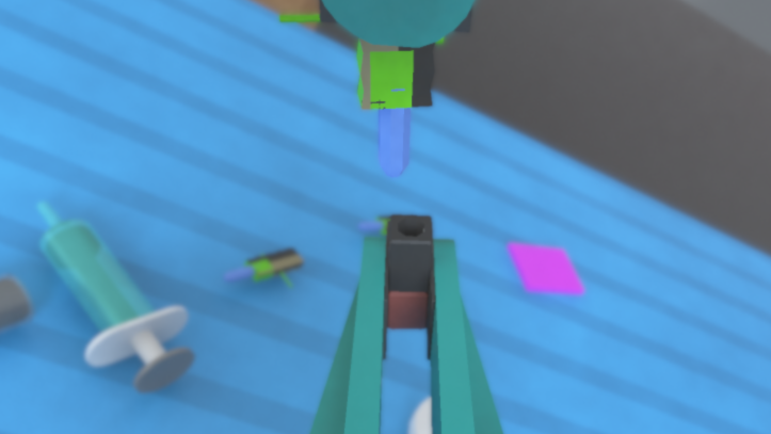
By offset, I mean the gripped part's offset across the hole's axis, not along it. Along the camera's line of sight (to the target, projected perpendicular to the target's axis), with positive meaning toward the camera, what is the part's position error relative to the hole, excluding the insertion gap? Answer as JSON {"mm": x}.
{"mm": 11.3}

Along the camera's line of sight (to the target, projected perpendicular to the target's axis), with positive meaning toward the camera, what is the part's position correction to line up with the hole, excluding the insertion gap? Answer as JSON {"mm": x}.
{"mm": -11.3}

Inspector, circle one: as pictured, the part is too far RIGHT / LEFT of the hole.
Left
